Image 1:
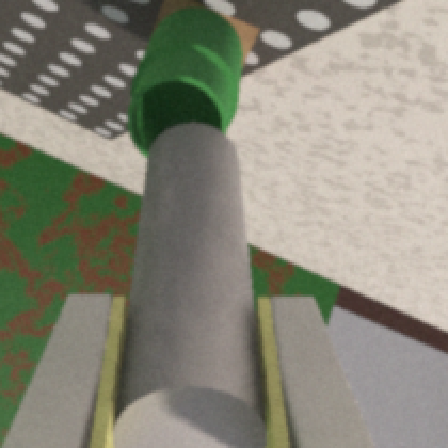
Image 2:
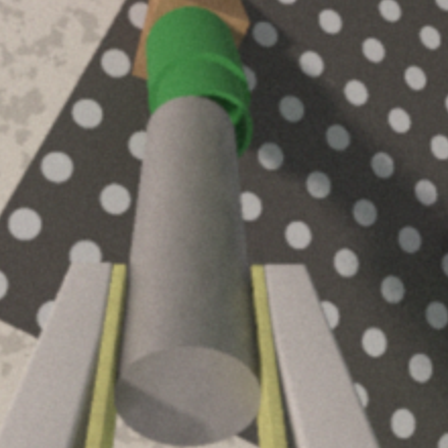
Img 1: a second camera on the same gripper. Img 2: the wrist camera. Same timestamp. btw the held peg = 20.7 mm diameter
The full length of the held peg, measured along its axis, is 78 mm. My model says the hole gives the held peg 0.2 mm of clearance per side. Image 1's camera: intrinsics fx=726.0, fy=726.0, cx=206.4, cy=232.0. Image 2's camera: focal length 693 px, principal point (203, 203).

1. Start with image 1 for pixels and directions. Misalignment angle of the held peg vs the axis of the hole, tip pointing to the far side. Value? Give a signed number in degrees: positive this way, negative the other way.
-1
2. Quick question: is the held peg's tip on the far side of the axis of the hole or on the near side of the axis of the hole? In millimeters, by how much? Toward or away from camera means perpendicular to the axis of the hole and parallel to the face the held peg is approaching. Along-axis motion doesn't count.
Far side, 4.0 mm
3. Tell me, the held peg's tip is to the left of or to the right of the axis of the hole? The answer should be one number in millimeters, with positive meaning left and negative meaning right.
-5.7
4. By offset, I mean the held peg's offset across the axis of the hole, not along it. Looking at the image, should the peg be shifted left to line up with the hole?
Yes
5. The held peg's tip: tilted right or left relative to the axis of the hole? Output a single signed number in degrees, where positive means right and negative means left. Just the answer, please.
-5
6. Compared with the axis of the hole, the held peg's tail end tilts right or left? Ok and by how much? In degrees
Right, 5 degrees
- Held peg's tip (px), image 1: (193, 165)
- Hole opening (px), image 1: (176, 124)
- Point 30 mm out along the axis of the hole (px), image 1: (160, 183)
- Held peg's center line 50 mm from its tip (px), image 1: (191, 307)
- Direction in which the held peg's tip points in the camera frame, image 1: [-0.01, -0.55, 0.83]
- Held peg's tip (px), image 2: (190, 136)
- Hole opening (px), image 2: (206, 132)
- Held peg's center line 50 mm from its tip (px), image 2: (189, 271)
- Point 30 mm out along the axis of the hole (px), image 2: (219, 201)
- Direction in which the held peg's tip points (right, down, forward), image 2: [-0.01, -0.55, 0.83]
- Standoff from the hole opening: 10.7 mm
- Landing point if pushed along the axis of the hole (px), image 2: (187, 115)
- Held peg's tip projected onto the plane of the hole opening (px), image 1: (197, 145)
